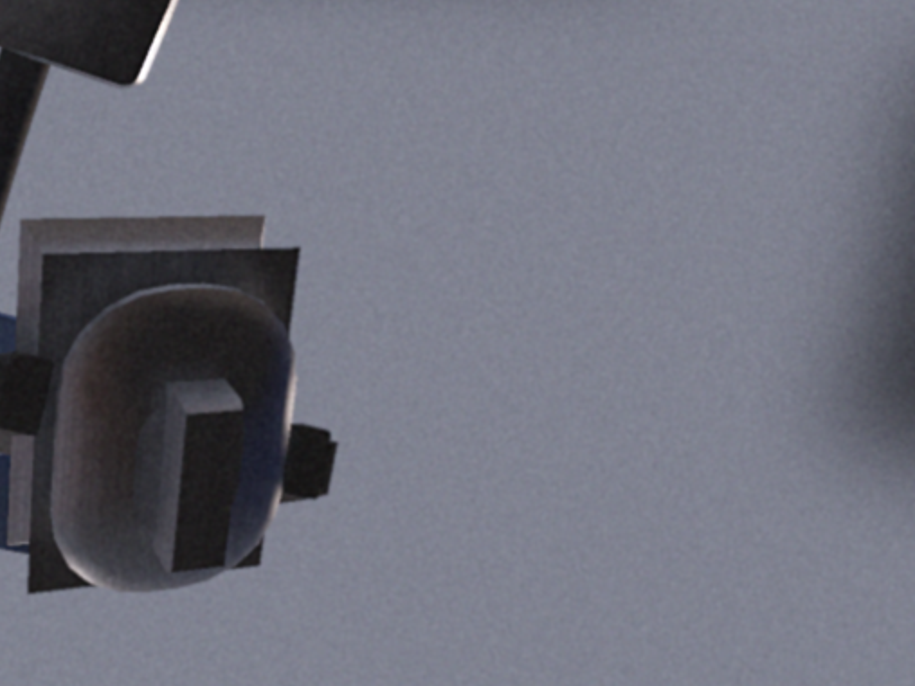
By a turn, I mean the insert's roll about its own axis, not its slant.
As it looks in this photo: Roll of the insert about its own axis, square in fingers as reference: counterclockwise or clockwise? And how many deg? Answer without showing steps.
16.8 degrees counterclockwise
